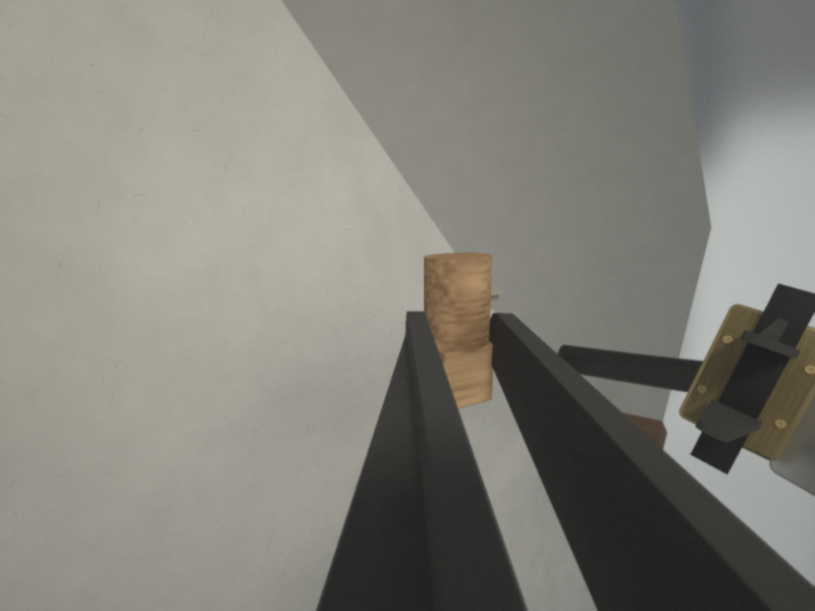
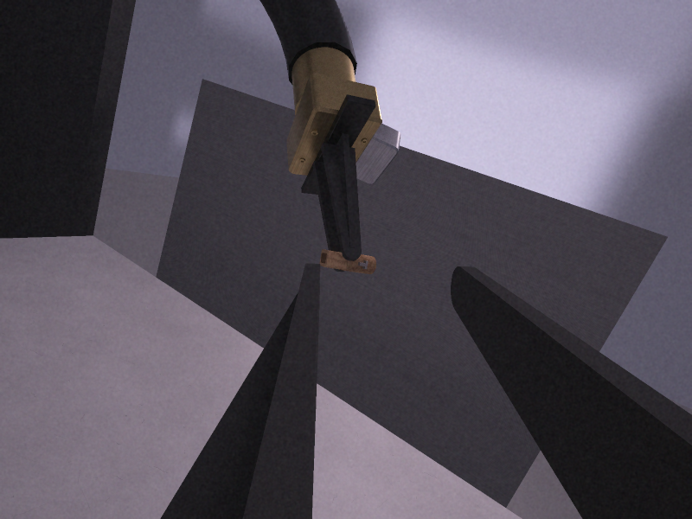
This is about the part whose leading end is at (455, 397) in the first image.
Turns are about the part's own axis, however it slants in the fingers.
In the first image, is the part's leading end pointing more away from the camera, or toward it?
away

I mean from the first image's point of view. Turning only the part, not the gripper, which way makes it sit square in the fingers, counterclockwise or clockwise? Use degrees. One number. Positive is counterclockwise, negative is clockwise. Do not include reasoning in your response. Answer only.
-27

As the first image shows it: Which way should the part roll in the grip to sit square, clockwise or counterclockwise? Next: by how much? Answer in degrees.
clockwise, 27°
